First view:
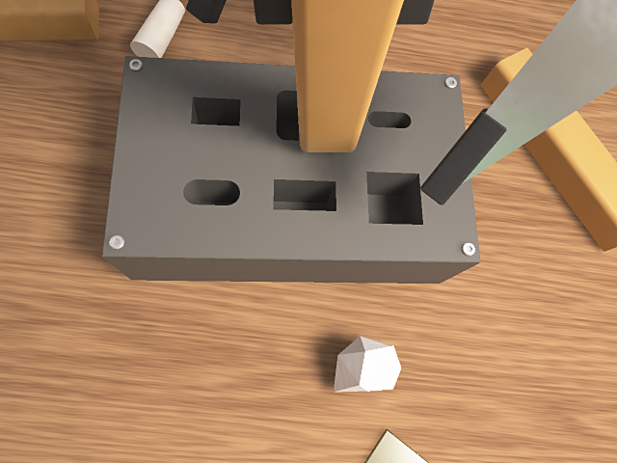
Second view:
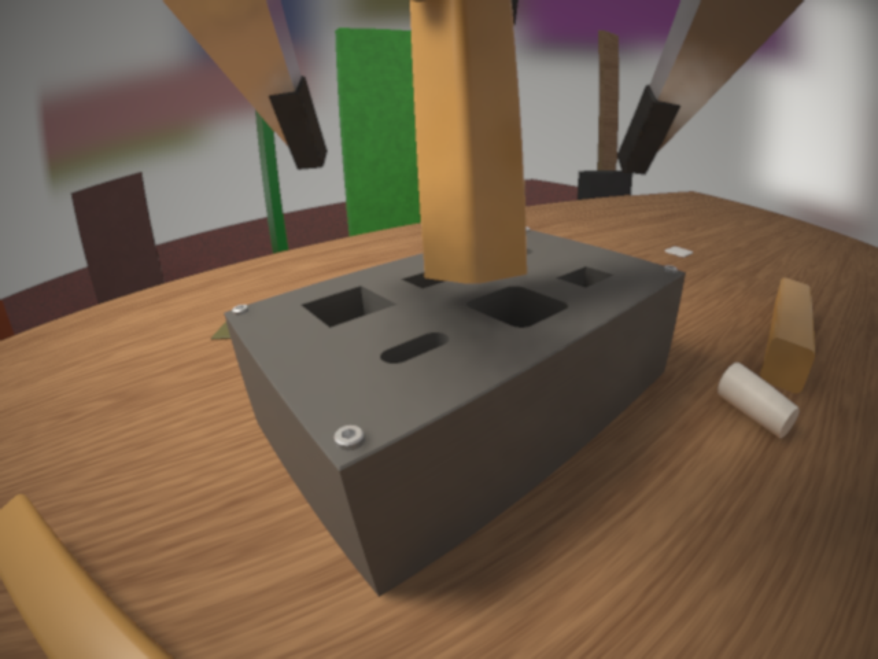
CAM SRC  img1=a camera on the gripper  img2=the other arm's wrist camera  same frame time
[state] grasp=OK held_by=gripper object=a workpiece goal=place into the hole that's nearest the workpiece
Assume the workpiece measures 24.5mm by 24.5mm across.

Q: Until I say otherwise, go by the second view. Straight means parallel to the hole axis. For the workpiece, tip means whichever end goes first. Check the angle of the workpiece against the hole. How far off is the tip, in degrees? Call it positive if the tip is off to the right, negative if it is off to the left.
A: +3°
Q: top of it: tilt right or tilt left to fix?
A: right
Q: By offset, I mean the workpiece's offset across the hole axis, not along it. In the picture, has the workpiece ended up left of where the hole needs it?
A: Yes
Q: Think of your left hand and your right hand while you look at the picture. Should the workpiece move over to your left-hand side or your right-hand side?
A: It should move over to the right-hand side.
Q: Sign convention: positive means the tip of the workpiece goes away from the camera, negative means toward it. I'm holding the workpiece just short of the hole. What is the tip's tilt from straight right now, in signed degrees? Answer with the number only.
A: -11
